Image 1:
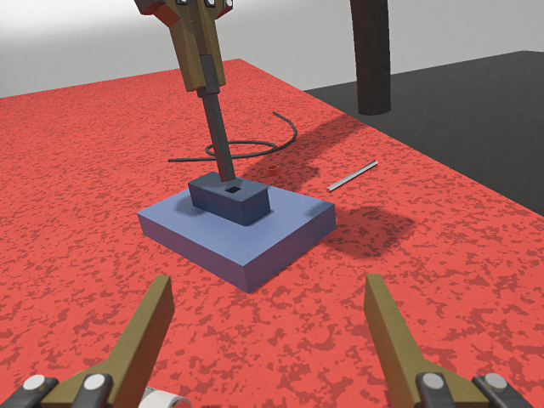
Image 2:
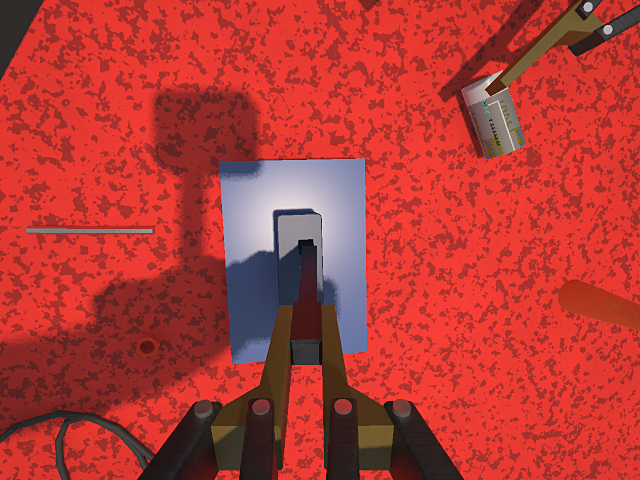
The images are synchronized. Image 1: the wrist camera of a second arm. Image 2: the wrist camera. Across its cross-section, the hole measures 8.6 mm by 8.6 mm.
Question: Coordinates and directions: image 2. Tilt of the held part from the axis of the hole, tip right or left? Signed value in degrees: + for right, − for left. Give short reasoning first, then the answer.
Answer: Tip at [309, 252]
50 mm back along its center line: [308, 301]
If it were straight, that would be at [326, 271]
The difference has a component of 17.2 px left
At about 2.32 px/mm, that's 17.2 / 2.32 = 7.4 mm
Its tail end leans asin(7.4 / 50) = 9° that way, so its tip points right
So: 9
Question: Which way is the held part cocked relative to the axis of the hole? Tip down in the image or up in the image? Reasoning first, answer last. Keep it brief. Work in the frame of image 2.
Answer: Tip at [309, 252]
50 mm back along its center line: [308, 301]
If it were straight, that would be at [326, 271]
The difference has a component of 30.5 px down in the image
At about 2.28 px/mm, that's 30.5 / 2.28 = 13.4 mm
Its tail end leans asin(13.4 / 50) = 16° that way, so its tip points up in the image
So: up
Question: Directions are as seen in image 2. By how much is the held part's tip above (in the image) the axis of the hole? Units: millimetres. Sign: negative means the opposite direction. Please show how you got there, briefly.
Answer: Tip at [309, 252], hole at [306, 247]
Gap along the axis ≈ 7.3 mm
Pushed straight in, it lands at [308, 249]
Its miss has a component of 2.8 px down in the image
Scale that way ≈ 1.72 px/mm
Offset = 2.8 / 1.72 = 1.6 mm
So: -1.6
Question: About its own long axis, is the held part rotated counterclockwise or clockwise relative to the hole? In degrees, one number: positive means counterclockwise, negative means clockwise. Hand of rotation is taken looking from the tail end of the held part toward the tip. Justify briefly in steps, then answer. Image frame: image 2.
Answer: Across its tip, its midline runs from [302, 252] to [317, 251]
Matched to the hole, that would run from [302, 252] to [317, 251]
So it's rolled about 0°
So: 0
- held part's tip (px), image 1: [228, 180]
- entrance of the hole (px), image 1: [233, 189]
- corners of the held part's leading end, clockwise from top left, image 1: [220, 182], [229, 179], [236, 178], [227, 181]
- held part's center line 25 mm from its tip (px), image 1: [220, 144]
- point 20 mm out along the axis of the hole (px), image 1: [228, 163]
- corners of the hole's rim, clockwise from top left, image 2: [298, 240], [313, 239], [313, 254], [298, 254]
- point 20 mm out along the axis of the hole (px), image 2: [310, 253]
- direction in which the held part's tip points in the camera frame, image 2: [0.01, -0.39, 0.92]
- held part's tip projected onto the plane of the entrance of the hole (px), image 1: [230, 189]
